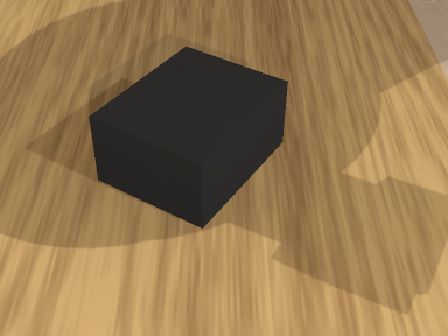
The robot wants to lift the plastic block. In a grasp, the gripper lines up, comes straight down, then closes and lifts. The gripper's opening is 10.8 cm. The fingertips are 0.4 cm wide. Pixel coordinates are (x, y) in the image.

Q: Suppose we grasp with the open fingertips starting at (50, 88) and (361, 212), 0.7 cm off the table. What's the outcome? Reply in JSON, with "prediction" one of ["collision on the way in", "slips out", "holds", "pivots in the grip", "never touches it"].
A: {"prediction": "holds"}
